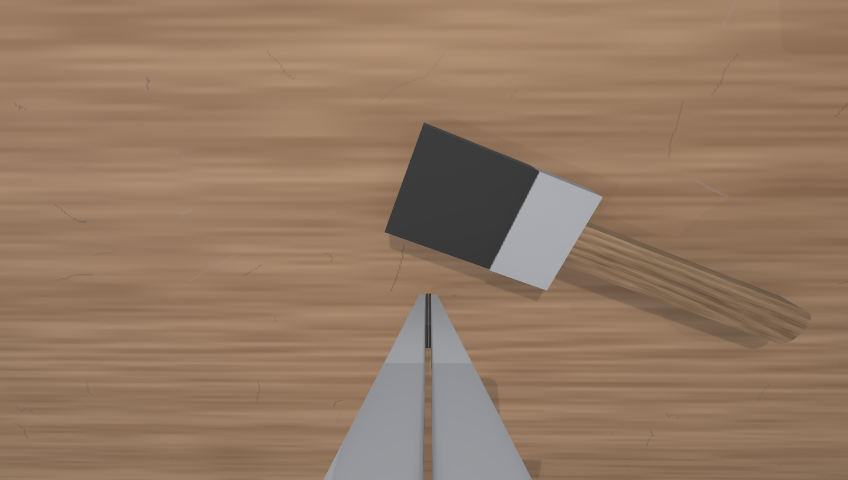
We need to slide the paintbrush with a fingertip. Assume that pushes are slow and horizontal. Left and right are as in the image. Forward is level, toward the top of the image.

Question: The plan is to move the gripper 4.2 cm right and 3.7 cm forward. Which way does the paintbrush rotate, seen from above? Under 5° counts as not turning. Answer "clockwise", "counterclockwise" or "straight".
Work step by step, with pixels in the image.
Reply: The push goes from (428, 304) to (531, 228).
In the image, it goes mostly right.
The center of mass is at (574, 242).
The push's line passes above the center of mass.
Pushing right, above the center of mass, turns it clockwise.
Answer: clockwise
